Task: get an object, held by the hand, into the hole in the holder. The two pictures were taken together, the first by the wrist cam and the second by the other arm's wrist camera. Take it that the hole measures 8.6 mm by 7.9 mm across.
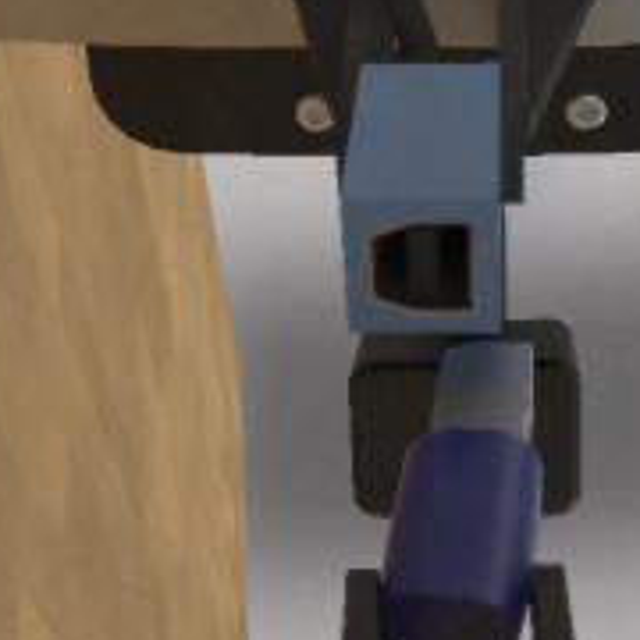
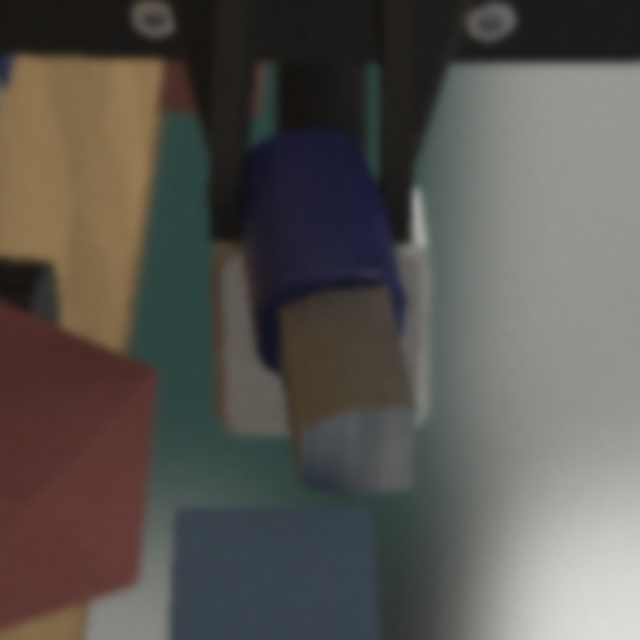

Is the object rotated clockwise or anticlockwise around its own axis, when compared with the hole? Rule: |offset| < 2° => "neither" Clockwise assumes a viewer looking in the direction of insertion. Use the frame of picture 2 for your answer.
neither
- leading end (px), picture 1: (489, 375)
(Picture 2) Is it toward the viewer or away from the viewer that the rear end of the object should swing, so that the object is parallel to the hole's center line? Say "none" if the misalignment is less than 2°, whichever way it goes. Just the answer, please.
none
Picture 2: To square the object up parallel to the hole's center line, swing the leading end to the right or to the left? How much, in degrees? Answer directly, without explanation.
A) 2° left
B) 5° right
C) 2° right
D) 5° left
D
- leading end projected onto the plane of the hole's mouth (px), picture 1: (489, 371)
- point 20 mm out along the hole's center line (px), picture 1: (410, 428)
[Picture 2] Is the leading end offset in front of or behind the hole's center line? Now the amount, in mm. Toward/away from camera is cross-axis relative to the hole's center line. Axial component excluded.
10.8 mm in front
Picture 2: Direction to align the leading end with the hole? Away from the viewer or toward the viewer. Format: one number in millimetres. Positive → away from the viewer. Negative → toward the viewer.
10.8
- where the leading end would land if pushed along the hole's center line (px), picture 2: (356, 461)
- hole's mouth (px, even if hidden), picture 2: (273, 574)
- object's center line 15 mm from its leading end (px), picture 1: (470, 498)
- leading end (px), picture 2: (356, 455)
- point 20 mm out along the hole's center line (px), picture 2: (271, 377)
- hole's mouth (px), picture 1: (421, 268)
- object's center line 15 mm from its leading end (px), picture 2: (326, 303)
